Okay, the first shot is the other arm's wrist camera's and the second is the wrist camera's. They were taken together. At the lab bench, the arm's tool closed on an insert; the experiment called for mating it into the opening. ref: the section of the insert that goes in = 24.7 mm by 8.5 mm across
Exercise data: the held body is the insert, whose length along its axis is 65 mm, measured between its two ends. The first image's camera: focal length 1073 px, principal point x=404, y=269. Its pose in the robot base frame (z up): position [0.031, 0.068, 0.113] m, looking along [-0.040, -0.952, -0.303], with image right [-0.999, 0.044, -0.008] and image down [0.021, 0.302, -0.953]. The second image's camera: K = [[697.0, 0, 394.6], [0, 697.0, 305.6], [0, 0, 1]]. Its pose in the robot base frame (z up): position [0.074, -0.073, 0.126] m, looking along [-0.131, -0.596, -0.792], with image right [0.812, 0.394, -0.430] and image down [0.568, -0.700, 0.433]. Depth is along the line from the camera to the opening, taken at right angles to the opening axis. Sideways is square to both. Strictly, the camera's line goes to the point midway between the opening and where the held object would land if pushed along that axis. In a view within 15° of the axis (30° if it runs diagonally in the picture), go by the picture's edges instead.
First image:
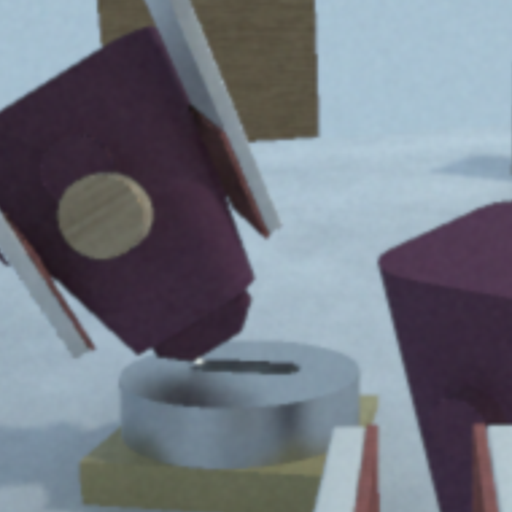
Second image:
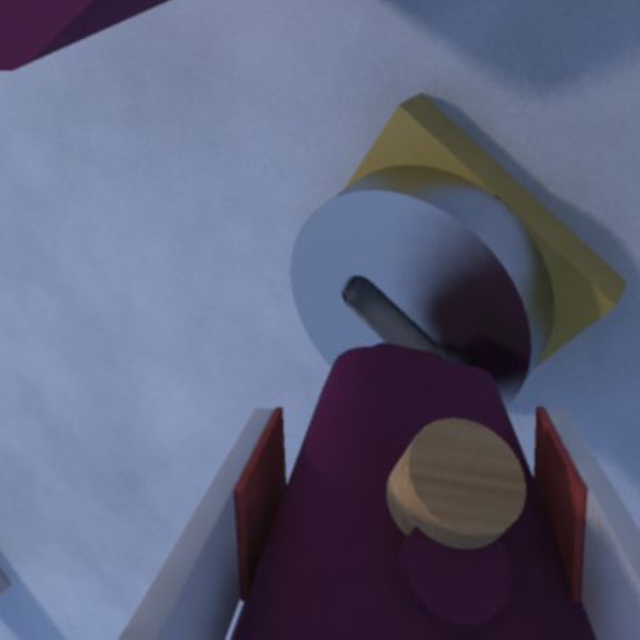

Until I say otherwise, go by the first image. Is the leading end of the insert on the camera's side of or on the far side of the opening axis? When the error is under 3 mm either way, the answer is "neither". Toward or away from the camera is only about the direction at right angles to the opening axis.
neither
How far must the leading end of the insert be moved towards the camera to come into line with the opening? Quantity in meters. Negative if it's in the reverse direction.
-0.0005
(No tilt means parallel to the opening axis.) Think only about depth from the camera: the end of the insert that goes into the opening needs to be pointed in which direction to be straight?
Away from the camera
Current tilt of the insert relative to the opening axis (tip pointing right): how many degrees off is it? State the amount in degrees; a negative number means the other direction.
31
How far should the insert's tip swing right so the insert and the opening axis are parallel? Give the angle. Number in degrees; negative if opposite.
-31
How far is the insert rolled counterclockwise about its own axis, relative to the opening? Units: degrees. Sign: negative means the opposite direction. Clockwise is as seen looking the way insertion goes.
11
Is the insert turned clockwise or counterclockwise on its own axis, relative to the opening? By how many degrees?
Counterclockwise, 11°
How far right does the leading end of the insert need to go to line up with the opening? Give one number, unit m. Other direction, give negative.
0.0060
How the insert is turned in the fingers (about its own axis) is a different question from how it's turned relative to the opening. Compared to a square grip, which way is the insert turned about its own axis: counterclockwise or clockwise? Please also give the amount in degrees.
Clockwise, 19°
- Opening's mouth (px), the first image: x=245, y=366
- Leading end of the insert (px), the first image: x=217, y=346
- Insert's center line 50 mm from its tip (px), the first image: x=91, y=154
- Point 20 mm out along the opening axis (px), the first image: x=243, y=280
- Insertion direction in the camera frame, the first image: [-0.01, 0.98, 0.19]
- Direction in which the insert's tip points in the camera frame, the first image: [0.52, 0.84, 0.14]
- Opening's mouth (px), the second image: x=393, y=326
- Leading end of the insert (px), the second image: x=407, y=354
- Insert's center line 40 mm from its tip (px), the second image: x=407, y=565
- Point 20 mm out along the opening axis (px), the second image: x=337, y=385
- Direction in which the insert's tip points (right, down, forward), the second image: [0.01, -0.75, 0.66]
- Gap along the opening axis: 0.0052 m
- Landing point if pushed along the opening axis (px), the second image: x=419, y=340
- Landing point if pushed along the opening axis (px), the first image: x=218, y=368
